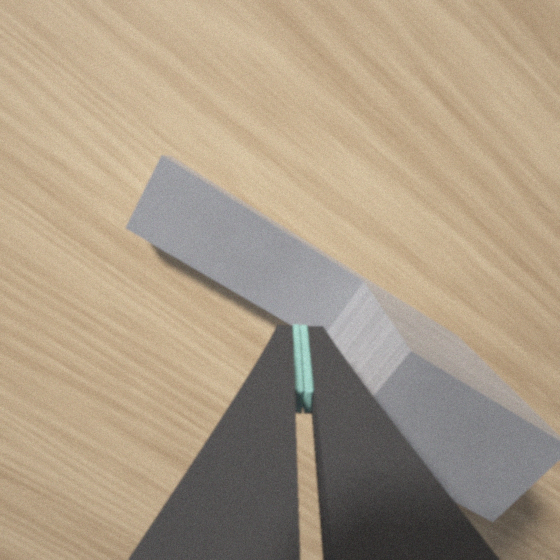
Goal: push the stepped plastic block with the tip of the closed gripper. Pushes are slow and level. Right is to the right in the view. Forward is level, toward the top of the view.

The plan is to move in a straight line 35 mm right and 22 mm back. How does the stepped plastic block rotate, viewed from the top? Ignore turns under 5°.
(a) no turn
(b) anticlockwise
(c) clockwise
a

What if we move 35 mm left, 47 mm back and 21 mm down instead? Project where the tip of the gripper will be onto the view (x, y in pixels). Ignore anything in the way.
(203, 422)

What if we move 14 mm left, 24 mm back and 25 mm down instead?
(257, 363)

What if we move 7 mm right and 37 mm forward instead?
(328, 202)

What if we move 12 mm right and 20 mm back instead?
(339, 394)

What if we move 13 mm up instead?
(299, 357)

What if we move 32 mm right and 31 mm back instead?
(402, 425)

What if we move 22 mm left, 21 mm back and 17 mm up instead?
(214, 435)
